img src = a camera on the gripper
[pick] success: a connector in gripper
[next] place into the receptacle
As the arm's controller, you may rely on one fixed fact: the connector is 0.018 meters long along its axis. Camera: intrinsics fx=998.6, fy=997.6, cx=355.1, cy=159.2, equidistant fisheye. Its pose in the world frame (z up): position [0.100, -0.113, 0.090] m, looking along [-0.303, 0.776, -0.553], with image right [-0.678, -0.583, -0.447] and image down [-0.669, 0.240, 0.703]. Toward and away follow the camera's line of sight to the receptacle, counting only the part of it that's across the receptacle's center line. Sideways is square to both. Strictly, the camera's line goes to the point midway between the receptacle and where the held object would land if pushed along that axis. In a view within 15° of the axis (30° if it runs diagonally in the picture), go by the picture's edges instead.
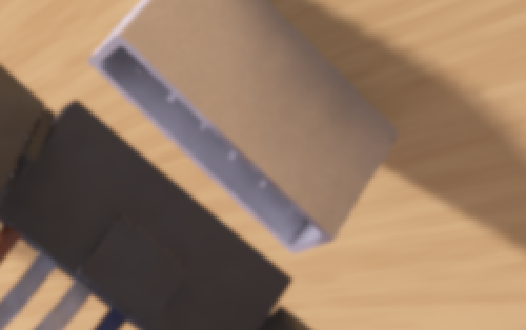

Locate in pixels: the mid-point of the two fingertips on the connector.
(126, 260)
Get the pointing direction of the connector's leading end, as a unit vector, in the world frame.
[0.05, -0.22, -0.97]
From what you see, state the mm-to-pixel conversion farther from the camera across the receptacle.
3.5
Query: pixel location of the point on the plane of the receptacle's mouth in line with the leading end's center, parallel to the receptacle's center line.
(210, 151)
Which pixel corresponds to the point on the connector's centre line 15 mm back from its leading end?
(114, 282)
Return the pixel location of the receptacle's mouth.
(210, 150)
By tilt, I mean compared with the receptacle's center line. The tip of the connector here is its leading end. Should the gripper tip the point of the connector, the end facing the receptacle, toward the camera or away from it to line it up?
Away from it
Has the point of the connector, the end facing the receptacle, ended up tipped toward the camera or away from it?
Toward the camera
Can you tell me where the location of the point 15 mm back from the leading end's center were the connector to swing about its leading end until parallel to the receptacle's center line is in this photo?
(118, 277)
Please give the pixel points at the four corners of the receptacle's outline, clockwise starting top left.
(97, 64), (121, 43), (323, 236), (291, 246)
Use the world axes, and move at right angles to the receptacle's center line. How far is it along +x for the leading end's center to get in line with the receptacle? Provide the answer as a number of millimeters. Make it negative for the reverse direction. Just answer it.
0
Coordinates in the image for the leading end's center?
(179, 193)
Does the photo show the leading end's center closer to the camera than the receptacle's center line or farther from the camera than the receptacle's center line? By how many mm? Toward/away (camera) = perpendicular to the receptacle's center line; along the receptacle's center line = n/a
0 mm
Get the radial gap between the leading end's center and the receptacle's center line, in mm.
0 mm
